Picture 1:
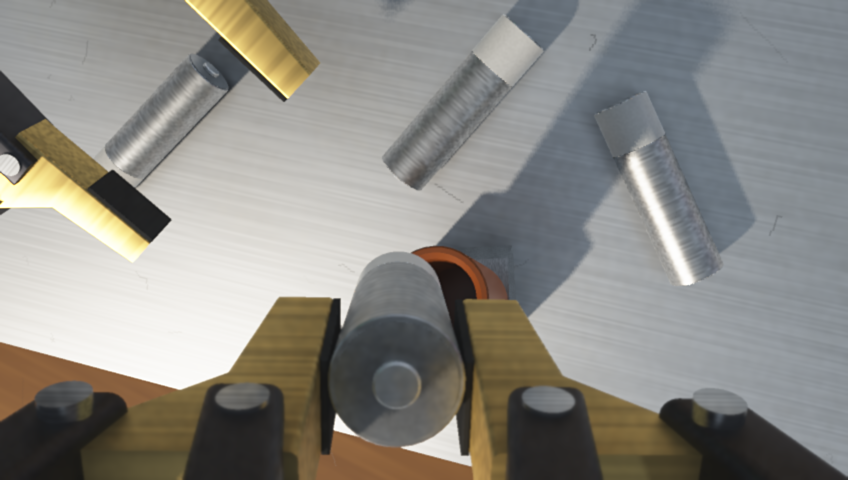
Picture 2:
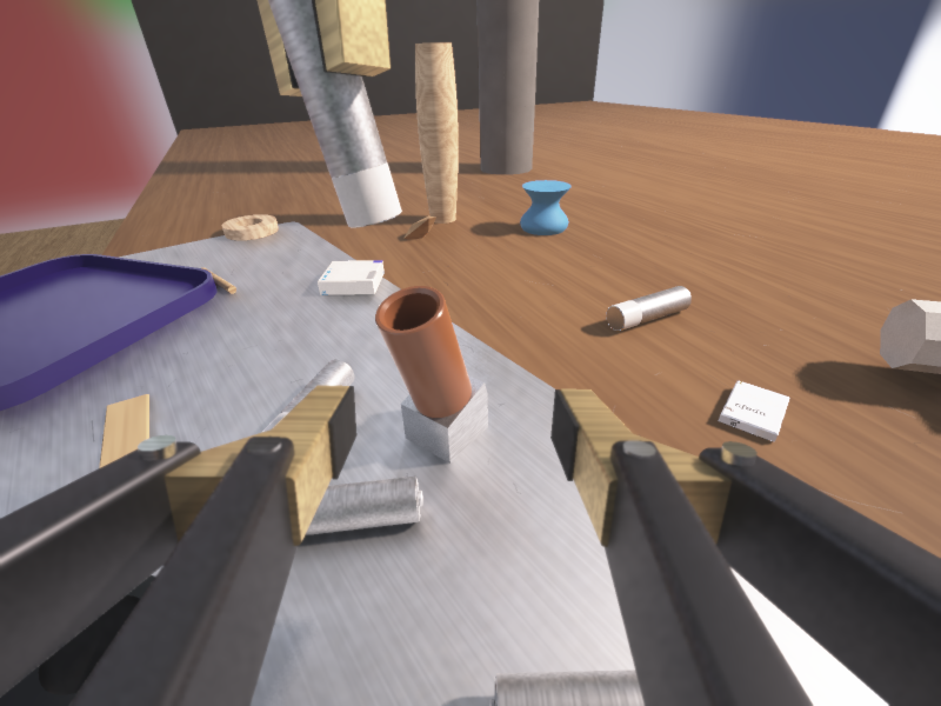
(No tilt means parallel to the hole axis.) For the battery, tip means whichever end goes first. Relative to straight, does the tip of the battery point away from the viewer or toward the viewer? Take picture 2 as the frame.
toward

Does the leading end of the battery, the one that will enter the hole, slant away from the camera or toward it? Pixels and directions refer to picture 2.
toward
